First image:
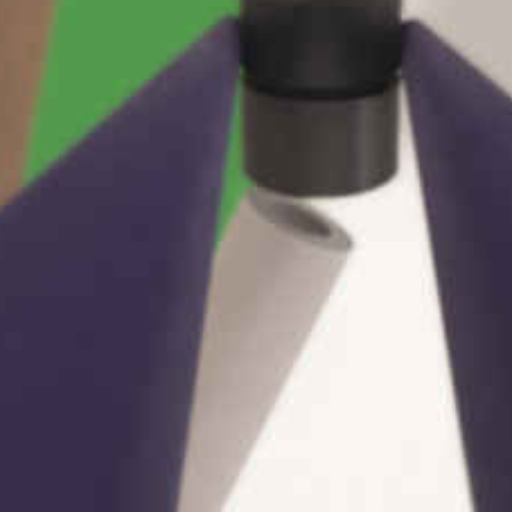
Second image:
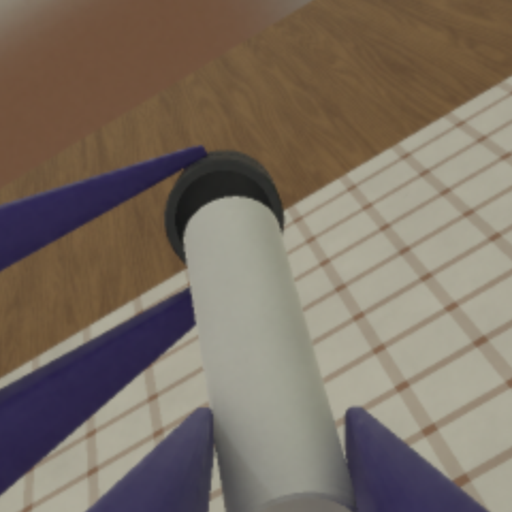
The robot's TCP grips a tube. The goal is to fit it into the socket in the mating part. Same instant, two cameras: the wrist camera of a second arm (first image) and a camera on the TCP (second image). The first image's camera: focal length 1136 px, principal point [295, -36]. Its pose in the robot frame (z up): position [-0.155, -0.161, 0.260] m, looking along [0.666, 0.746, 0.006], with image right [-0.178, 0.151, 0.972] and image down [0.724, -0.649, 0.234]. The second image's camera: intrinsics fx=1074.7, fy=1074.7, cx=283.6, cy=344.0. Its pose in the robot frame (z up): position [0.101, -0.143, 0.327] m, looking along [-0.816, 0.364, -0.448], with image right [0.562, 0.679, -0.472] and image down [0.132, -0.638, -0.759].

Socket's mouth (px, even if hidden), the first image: [320, 168]
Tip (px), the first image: [300, 218]
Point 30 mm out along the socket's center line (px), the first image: [320, 391]
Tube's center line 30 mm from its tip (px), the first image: [197, 428]
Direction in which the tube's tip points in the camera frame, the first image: [0.43, -0.90, -0.10]
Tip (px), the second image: [232, 238]
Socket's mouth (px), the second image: [224, 219]
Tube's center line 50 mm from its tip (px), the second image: [283, 472]
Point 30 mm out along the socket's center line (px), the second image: [222, 248]
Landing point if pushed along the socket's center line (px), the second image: [232, 232]
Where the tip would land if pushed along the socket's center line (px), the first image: [300, 167]

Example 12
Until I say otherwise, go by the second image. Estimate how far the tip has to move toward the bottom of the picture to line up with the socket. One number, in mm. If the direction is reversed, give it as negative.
-2.0

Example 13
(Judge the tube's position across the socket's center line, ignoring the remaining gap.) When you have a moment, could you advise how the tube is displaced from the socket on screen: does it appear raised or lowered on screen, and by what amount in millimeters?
Lowered, 2.0 mm

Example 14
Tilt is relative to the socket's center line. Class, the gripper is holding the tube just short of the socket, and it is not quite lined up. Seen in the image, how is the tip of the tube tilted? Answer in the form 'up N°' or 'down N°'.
up 25°

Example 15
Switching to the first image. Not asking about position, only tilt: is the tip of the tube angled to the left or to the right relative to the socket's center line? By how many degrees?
Right, 26 deg

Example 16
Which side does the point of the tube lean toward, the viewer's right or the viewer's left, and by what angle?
The viewer's right, 26°
